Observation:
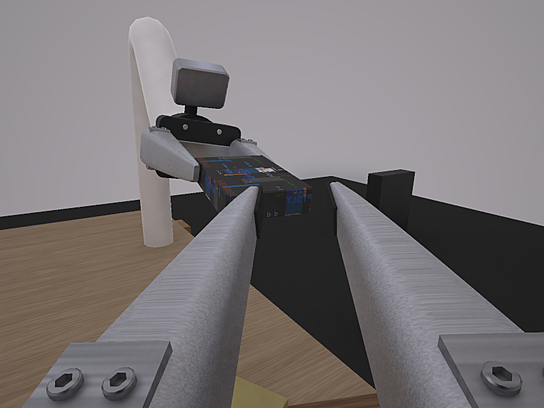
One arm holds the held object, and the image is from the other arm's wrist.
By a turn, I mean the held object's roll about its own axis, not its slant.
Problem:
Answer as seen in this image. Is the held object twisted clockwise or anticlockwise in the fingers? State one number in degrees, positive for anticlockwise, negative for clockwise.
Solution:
+8
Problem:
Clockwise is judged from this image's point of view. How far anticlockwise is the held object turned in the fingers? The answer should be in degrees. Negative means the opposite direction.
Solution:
+8
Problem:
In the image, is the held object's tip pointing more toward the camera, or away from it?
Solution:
toward
